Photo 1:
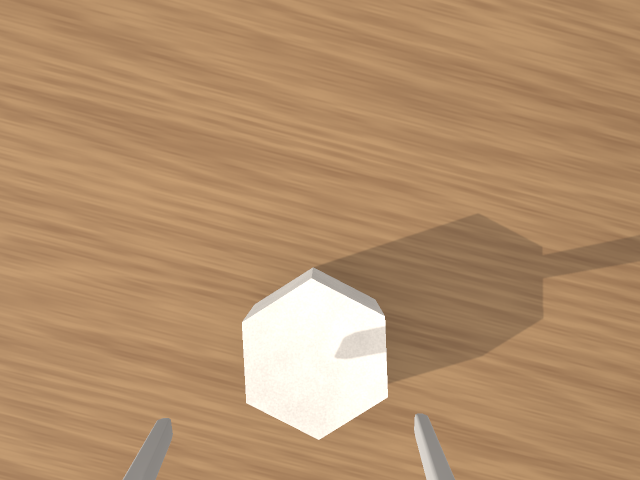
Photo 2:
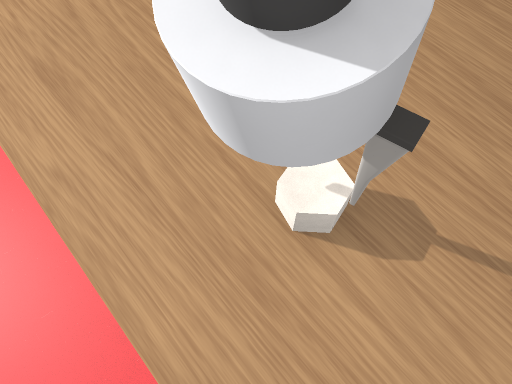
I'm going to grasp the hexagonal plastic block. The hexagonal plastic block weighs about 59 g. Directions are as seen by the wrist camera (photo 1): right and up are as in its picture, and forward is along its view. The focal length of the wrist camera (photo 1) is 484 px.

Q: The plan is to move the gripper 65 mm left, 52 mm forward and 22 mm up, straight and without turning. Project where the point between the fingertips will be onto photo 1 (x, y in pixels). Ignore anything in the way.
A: (137, 322)

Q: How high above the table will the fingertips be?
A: 3 mm

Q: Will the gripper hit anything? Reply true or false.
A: true

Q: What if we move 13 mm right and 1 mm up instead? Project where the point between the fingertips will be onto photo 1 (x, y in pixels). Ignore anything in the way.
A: (336, 422)

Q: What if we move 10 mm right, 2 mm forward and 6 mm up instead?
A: (326, 402)

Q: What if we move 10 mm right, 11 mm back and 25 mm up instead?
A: (327, 349)

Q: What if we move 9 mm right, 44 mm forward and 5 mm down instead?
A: (323, 395)

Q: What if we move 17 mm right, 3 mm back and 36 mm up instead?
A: (350, 304)

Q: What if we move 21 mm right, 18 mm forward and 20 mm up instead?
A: (360, 344)

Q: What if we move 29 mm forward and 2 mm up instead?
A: (297, 387)
